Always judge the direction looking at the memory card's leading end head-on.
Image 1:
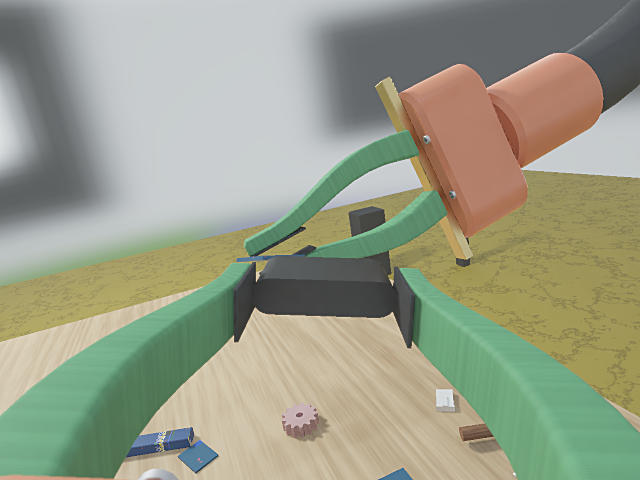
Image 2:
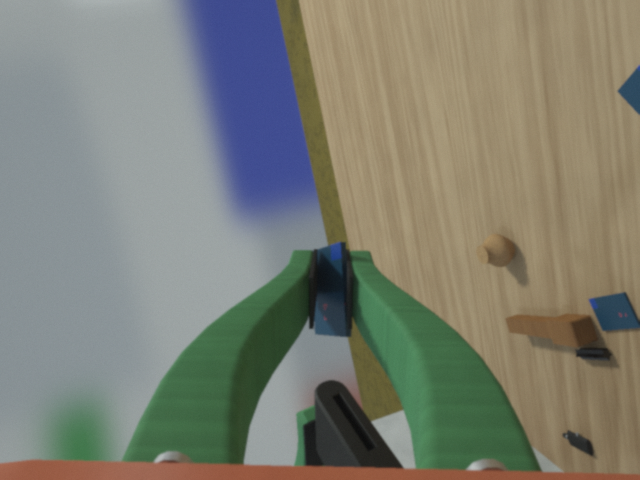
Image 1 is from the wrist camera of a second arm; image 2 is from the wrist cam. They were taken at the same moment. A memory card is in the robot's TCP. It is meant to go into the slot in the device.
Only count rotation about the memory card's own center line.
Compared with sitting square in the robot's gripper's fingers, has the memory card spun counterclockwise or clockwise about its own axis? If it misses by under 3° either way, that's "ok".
clockwise
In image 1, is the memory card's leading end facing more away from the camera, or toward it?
toward
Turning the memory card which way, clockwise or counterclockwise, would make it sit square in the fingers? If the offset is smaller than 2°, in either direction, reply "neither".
counterclockwise
